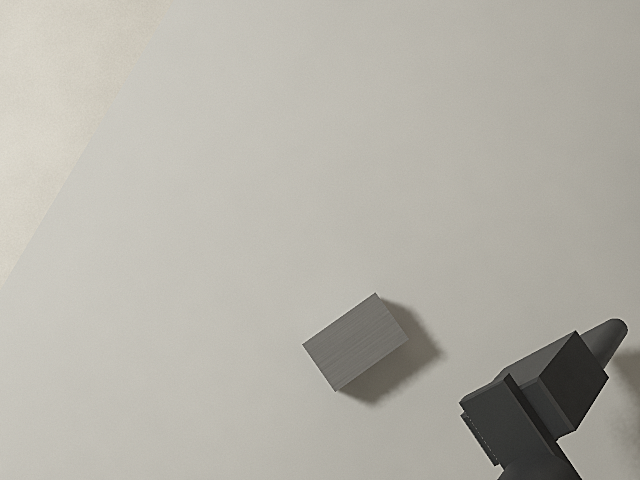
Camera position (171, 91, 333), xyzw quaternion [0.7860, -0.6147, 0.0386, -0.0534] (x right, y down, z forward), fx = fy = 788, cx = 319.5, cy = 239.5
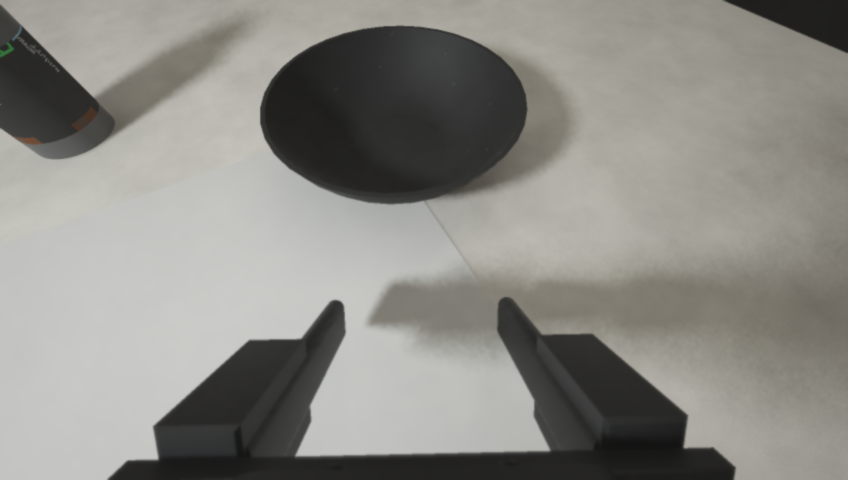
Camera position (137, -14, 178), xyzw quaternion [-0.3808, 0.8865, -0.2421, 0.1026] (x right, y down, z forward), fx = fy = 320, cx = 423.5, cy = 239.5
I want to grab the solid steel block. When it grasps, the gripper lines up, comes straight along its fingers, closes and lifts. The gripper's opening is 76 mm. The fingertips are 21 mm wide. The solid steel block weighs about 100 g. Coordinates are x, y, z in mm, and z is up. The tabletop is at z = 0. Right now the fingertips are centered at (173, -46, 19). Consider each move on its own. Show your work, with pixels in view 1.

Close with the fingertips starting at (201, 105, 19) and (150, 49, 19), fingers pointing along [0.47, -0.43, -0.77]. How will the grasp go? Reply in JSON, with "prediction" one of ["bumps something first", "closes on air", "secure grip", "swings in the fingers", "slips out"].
Open fingertips: (308, 261) and (415, 423)
Their height above the table: 19 mm
Way in: clear.
The fingers overlap it by 6 mm from their tips.
Width at the pads: 22 mm
Once gripped, the pads press on it head-on.
Weight: about 100 g
Center of mass: (354, 341)
The pads can hold that.
Answer: {"prediction": "secure grip"}

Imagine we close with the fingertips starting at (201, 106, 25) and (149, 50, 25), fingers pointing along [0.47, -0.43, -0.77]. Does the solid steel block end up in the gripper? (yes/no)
Open fingertips: (304, 260) and (414, 425)
Their height above the table: 25 mm
Way in: clear.
Between the pads: nothing. They close 3 mm short of it.
Answer: no

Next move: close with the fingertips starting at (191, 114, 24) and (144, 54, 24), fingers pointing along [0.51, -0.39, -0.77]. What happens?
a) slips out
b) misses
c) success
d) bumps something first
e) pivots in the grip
Open fingertips: (277, 279) and (399, 435)
Their height above the table: 24 mm
Way in: clear.
Between the pads: nothing. They close 2 mm short of it.
Answer: b
